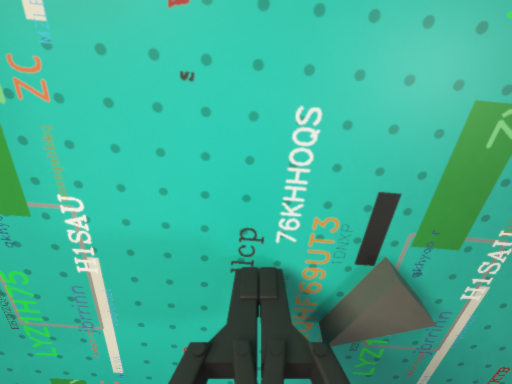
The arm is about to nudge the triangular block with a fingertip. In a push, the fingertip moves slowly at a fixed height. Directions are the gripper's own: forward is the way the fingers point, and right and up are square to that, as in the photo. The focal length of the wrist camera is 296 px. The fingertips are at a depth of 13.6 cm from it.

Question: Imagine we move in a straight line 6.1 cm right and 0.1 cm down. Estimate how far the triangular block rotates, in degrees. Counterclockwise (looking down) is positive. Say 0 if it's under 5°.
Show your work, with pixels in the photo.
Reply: The push goes from (258, 277) to (392, 279).
In the photo, it goes mostly right.
The center of mass is at (379, 306).
The push's line passes above the center of mass.
Pushing right, above the center of mass, turns it clockwise.
Answer: -39

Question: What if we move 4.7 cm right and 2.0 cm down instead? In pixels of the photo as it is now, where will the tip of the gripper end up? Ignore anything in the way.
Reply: (353, 303)

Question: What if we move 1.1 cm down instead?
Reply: (258, 292)
